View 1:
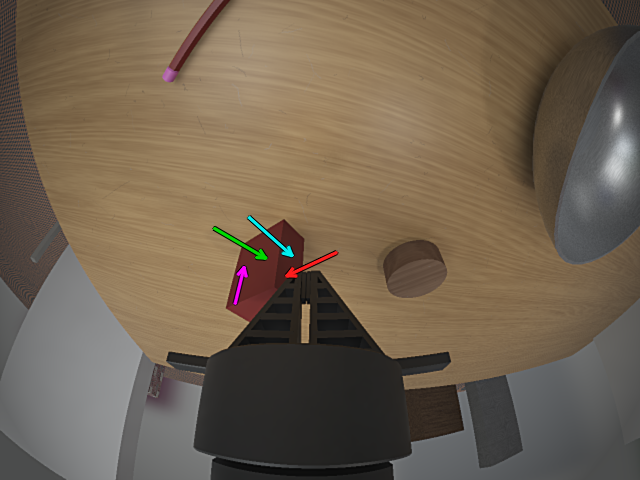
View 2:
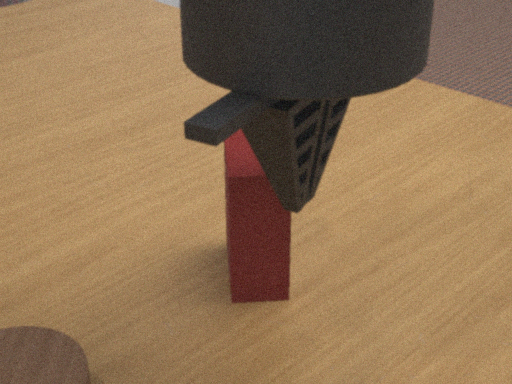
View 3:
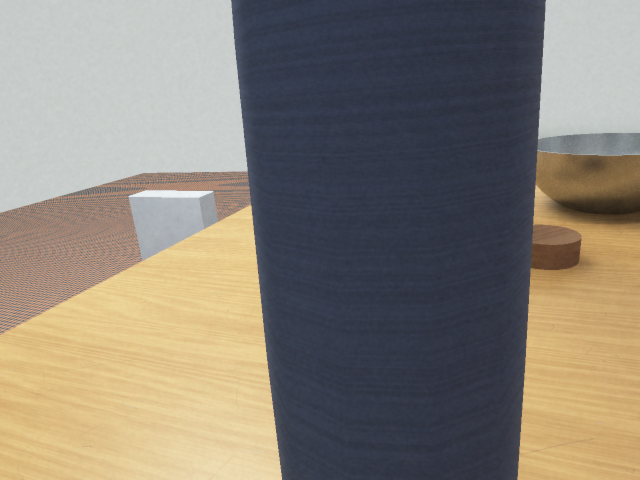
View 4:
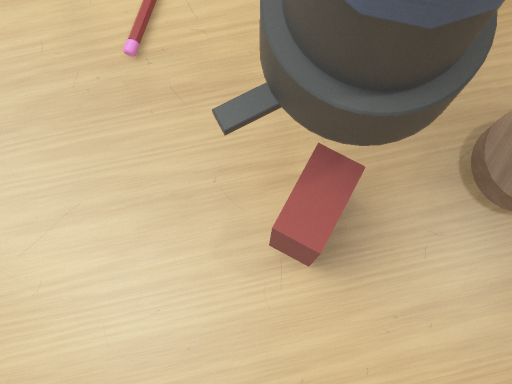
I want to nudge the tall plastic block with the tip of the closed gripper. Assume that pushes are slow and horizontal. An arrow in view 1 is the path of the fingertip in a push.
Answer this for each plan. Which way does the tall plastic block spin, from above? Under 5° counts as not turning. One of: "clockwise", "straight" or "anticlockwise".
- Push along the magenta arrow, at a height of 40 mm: clockwise
